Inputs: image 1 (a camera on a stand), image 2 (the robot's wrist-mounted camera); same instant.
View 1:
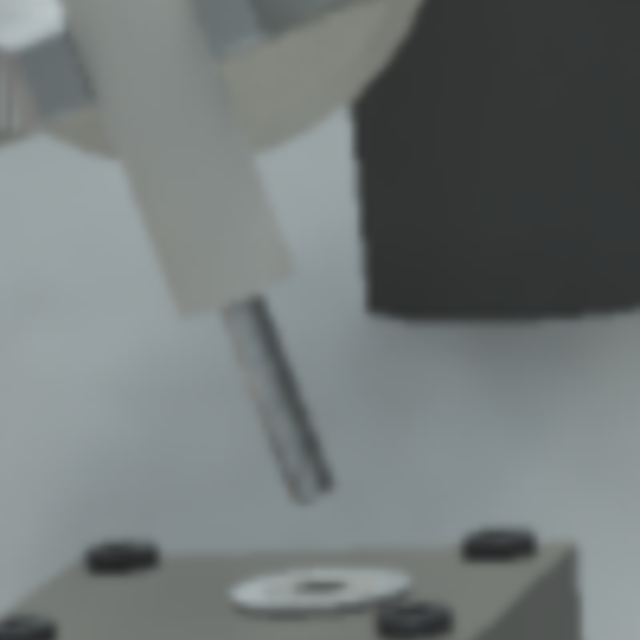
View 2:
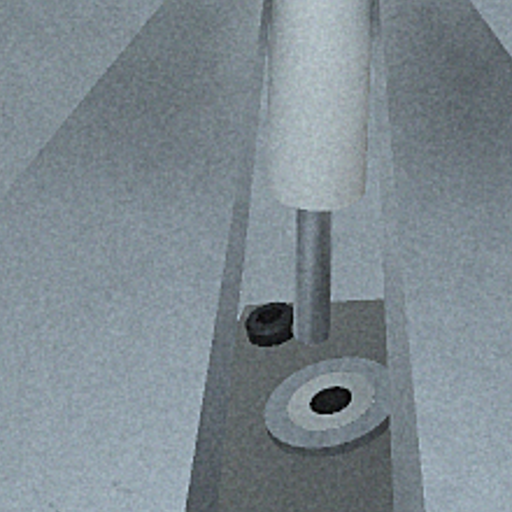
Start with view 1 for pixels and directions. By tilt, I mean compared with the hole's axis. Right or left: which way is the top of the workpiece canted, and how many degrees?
Left, 16 degrees
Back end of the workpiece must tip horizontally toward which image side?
Right
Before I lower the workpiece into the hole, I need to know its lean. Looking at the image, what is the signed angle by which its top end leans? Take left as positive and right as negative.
16°
